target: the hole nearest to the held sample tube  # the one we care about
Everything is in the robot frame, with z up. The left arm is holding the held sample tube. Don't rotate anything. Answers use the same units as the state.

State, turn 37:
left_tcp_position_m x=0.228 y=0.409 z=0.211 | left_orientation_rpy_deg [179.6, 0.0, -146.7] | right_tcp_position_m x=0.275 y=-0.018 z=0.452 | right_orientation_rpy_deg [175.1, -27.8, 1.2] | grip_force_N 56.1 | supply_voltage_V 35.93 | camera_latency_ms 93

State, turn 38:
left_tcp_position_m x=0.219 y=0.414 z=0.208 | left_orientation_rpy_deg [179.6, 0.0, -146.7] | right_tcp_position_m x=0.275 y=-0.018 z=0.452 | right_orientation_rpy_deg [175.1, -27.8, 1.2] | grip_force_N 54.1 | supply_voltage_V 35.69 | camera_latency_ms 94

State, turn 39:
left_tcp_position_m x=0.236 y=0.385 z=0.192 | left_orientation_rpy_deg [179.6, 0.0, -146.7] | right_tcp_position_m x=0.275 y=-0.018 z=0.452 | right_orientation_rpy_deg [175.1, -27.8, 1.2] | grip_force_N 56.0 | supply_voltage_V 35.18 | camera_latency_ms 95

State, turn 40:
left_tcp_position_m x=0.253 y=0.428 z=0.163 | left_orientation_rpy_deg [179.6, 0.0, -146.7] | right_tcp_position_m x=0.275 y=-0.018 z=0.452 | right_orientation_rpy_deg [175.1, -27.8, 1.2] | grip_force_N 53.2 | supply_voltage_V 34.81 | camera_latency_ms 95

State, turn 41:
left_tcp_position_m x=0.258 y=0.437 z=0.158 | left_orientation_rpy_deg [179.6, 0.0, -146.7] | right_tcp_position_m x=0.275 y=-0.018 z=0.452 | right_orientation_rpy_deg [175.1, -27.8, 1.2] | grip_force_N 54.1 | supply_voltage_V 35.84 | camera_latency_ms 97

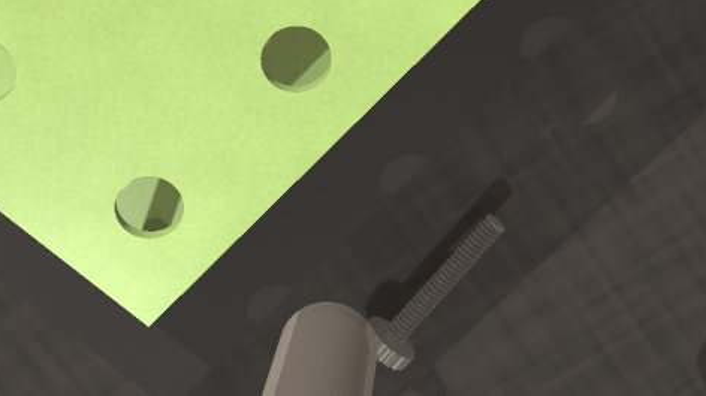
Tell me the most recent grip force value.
54.1 N
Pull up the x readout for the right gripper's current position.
0.275
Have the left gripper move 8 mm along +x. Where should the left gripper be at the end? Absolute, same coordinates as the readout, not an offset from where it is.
x=0.266 y=0.437 z=0.158
